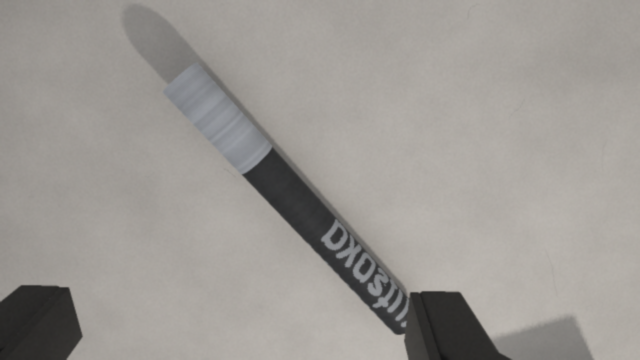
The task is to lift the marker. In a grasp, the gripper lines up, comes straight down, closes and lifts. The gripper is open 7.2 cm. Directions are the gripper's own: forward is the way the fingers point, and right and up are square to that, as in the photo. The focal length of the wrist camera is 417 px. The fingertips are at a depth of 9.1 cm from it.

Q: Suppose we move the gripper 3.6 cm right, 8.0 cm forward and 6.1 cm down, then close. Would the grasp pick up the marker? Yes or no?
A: Yes

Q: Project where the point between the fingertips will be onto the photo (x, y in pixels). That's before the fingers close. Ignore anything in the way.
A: (361, 299)

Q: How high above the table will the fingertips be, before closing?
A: 0.6 cm

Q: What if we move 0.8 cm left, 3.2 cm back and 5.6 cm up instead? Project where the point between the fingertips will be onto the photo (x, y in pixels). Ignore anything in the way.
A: (64, 82)
